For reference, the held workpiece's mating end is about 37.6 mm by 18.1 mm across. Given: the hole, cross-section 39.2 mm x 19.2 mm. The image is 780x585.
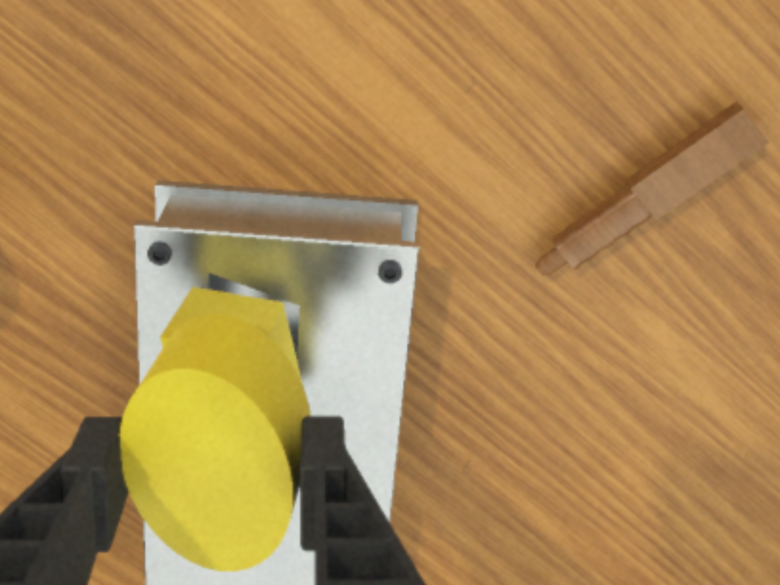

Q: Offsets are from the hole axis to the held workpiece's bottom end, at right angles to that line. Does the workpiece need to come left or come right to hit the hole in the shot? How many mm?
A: Left, 1 mm

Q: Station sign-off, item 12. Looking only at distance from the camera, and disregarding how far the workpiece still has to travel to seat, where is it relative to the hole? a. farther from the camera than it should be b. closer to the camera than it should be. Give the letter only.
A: b

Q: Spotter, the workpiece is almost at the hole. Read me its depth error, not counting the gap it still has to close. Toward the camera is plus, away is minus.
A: +2 mm

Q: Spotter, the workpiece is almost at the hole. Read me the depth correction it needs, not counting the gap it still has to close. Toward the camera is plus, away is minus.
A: -2 mm

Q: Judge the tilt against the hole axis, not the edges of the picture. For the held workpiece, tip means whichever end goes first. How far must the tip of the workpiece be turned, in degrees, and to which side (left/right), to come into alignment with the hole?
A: 6 degrees, left

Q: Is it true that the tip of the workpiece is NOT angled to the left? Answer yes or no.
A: yes

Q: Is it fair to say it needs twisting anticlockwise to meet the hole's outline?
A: No

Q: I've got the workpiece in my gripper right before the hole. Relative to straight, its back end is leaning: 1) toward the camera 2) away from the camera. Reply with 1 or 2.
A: 1

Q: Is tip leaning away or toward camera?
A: away

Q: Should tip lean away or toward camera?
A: toward
